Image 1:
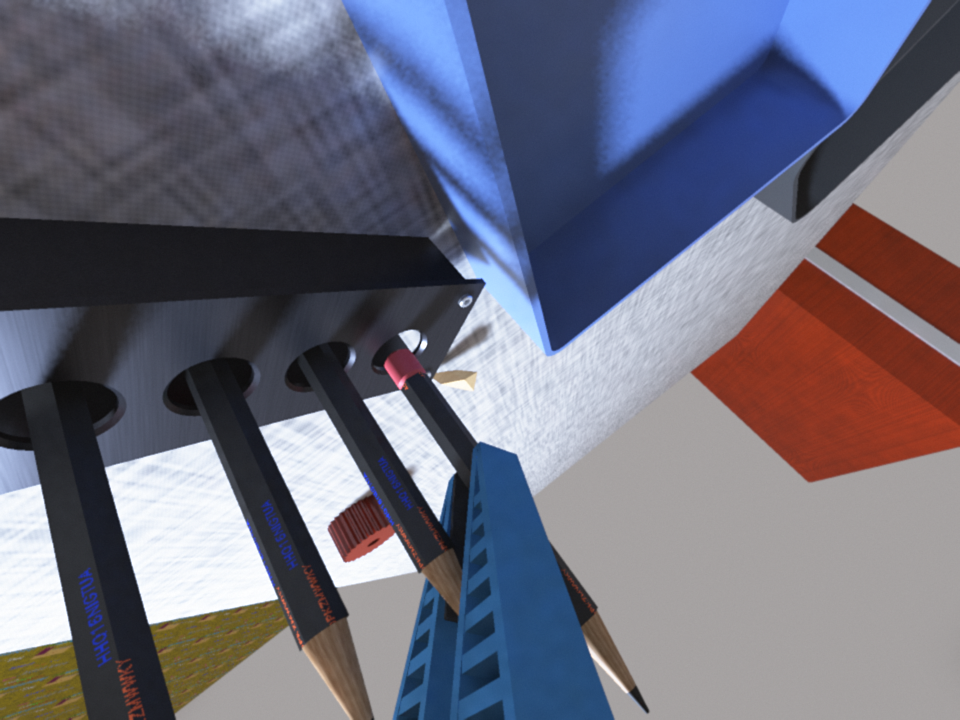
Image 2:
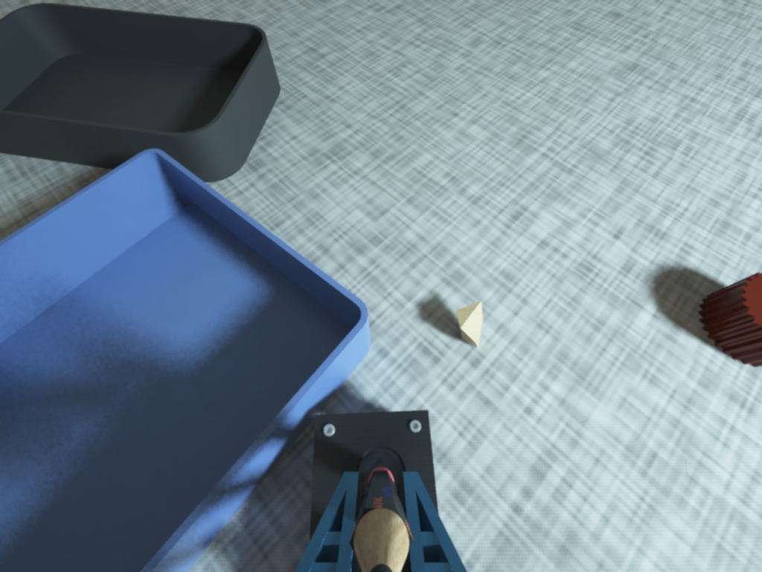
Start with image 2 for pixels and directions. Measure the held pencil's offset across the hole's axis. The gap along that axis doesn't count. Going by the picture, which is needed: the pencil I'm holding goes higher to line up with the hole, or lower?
higher
